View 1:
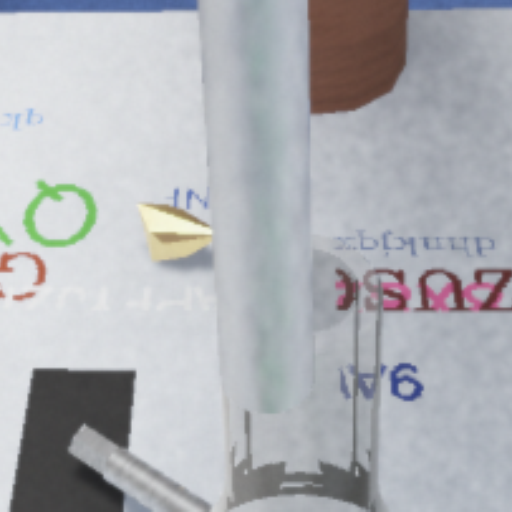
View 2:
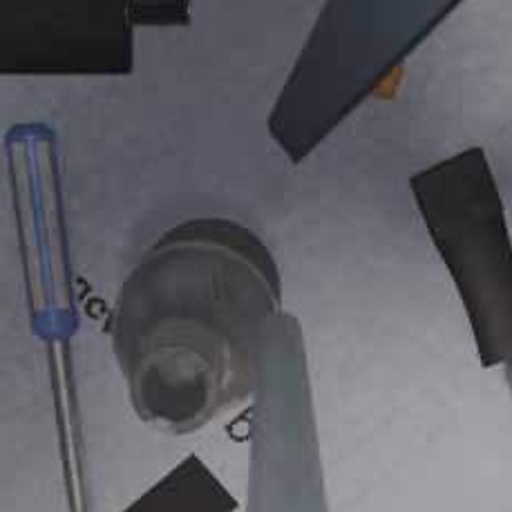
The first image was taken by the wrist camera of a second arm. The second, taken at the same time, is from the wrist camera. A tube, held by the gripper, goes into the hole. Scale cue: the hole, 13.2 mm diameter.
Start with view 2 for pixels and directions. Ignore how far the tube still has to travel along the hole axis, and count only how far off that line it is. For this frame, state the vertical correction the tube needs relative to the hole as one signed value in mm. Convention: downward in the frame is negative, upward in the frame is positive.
-13 mm

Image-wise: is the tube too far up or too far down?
Too far up

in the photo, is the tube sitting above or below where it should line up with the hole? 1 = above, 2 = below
1

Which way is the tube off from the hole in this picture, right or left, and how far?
Right, 21 mm

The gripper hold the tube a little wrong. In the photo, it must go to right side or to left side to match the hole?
Left side

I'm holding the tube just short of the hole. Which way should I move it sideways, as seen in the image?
Left.
